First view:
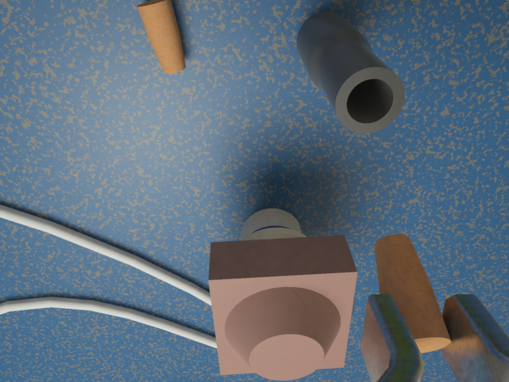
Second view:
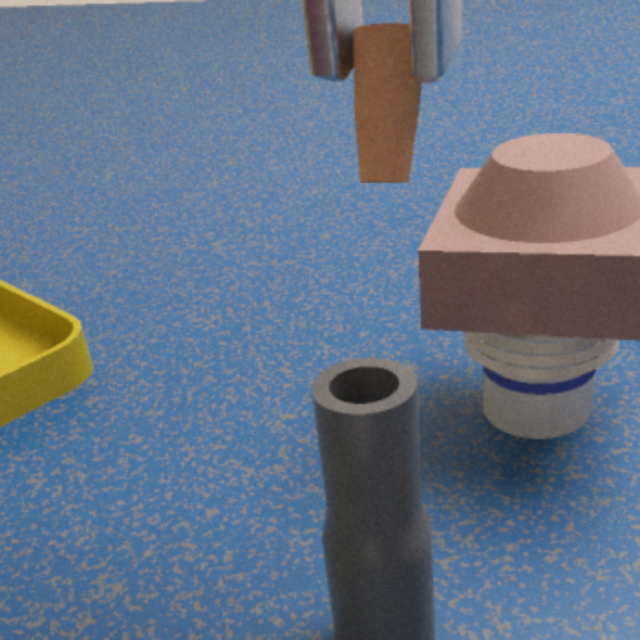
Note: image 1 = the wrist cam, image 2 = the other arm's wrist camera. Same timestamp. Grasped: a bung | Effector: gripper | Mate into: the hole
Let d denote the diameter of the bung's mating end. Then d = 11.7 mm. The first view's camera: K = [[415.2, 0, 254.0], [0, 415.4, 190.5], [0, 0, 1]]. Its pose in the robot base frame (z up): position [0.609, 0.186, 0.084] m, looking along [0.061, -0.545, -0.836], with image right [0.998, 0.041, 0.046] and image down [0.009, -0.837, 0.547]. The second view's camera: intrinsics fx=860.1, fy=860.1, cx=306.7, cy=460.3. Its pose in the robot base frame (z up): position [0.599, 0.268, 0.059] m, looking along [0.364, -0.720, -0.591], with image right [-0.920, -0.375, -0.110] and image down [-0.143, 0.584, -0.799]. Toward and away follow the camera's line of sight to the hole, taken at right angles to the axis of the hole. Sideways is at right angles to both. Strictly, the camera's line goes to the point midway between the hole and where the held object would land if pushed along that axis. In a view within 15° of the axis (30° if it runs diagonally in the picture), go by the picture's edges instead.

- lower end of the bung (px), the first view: [391, 242]
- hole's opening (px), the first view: [369, 101]
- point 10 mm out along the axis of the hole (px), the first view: [381, 116]
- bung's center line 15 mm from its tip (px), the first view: [407, 300]
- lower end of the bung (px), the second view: [384, 182]
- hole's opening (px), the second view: [364, 384]
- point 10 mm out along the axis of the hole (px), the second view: [359, 334]
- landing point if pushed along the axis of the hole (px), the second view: [391, 313]
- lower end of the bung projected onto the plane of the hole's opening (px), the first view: [363, 186]

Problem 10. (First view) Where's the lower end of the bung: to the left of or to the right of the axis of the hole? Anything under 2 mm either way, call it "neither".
left

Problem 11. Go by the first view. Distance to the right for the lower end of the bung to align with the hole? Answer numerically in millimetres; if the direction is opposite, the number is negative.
13.2

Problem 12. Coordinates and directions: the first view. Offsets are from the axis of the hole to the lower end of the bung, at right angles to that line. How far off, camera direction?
23.5 mm too far from the camera.

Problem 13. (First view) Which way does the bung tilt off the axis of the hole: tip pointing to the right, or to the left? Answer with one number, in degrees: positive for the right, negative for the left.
11

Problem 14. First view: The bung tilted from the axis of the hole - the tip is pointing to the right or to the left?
right

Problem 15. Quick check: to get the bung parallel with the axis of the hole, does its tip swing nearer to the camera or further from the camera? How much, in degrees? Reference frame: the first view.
18 degrees further
